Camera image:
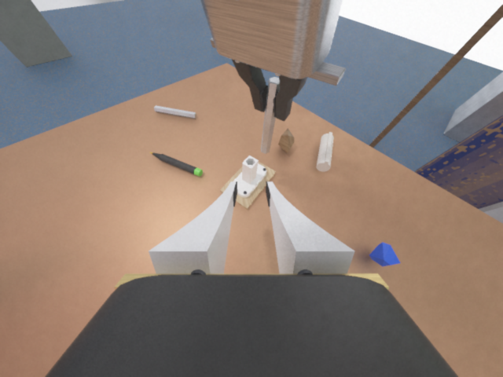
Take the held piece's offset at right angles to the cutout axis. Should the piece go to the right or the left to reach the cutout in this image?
The left
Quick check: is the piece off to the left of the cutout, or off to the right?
It's off to the right.
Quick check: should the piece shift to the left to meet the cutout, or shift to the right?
It should shift to the left.
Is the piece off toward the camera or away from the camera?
away from the camera
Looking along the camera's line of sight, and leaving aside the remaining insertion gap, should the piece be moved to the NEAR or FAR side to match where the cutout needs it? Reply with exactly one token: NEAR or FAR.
NEAR
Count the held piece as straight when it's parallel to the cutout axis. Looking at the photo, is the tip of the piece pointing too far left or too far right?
It's pointing too far right.
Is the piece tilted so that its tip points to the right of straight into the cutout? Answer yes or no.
yes
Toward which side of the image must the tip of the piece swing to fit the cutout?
Left
